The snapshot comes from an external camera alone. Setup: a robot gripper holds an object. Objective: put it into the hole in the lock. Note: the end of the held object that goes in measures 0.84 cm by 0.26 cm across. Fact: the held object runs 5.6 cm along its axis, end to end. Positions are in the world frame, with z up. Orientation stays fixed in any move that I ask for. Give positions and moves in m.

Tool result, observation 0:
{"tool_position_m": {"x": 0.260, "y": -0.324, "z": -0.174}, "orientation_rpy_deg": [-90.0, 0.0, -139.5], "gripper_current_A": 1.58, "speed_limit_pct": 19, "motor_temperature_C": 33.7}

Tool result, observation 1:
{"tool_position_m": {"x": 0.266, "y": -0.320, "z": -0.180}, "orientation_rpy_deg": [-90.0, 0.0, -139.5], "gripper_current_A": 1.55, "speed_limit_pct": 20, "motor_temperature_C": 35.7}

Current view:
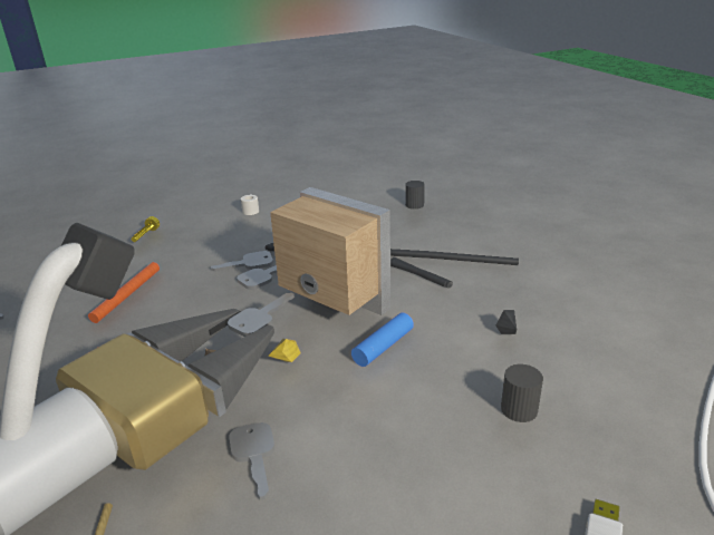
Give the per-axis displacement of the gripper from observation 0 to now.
{"x": 0.006, "y": 0.004, "z": -0.006}
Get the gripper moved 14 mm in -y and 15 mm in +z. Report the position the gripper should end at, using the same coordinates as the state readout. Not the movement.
{"x": 0.266, "y": -0.334, "z": -0.165}
